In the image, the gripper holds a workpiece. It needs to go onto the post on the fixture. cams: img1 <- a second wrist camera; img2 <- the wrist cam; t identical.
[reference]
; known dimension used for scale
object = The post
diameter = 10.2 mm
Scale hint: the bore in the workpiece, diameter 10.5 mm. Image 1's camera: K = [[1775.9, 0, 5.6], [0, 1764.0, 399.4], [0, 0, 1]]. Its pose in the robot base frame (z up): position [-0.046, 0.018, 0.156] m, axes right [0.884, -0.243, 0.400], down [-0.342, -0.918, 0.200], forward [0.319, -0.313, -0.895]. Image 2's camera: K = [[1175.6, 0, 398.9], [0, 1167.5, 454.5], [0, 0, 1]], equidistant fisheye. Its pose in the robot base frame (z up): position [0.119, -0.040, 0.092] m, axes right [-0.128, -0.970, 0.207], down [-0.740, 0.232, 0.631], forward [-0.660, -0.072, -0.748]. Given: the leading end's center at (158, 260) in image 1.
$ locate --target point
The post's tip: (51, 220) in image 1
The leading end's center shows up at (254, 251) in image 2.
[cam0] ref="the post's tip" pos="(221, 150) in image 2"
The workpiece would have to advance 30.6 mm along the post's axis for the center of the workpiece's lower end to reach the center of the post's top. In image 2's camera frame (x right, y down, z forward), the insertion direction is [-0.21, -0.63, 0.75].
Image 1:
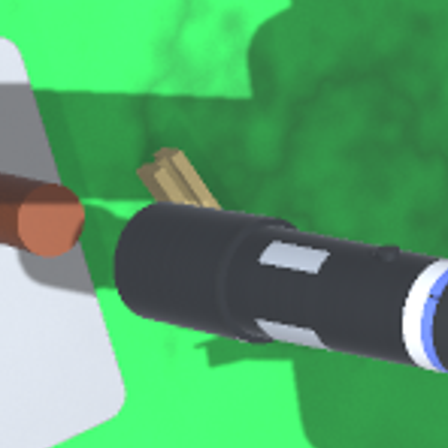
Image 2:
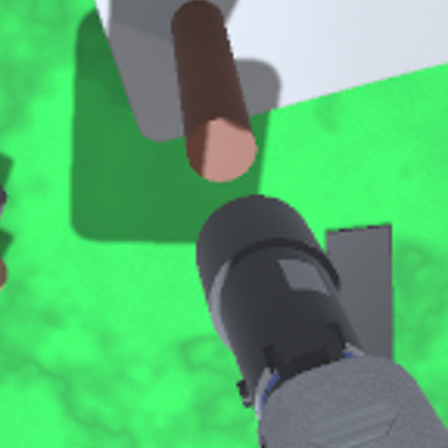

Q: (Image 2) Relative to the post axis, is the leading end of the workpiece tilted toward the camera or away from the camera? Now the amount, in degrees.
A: 11.6° away
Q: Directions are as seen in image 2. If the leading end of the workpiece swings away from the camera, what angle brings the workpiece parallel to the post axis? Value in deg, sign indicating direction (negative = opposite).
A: -11.6
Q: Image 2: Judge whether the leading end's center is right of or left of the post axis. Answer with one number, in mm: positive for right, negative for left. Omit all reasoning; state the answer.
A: 1.6
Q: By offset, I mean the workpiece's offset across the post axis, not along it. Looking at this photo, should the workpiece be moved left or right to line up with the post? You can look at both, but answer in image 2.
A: It should be moved left.
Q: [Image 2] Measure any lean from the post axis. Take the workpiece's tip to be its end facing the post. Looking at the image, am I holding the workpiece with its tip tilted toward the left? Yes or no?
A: Yes
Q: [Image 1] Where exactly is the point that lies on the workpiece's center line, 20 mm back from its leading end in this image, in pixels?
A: (273, 282)
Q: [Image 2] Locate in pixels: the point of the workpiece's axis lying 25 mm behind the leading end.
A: (285, 321)
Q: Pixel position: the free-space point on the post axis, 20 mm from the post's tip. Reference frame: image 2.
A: (233, 213)
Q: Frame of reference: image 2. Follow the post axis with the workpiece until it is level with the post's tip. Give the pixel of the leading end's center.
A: (232, 149)
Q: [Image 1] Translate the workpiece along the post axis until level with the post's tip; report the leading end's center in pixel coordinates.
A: (52, 232)
